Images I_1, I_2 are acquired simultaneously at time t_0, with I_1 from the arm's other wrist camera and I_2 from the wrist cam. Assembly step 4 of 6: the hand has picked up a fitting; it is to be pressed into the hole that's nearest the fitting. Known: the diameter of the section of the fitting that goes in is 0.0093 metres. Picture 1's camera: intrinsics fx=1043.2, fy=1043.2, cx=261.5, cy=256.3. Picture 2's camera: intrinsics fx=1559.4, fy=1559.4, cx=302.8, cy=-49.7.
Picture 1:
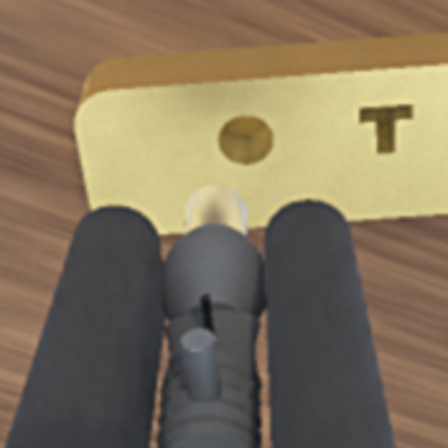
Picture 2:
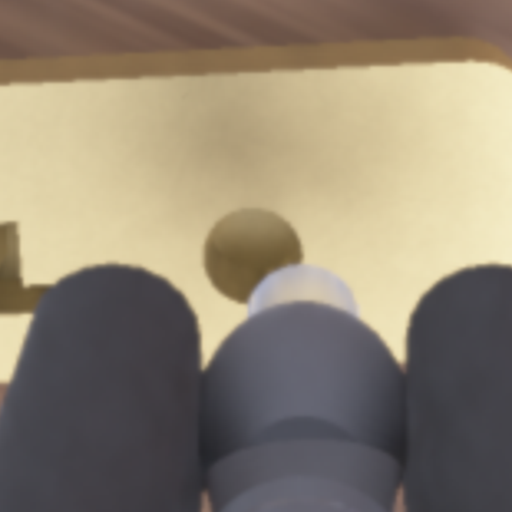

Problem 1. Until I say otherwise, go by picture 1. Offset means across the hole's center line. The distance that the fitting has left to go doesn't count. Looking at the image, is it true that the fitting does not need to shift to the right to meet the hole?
No

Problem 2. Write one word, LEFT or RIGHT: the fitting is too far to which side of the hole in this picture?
LEFT

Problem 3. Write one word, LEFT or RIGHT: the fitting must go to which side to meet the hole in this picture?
RIGHT

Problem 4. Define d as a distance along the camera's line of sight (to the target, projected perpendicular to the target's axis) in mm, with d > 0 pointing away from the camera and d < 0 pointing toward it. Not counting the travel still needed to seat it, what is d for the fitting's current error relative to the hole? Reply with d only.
2
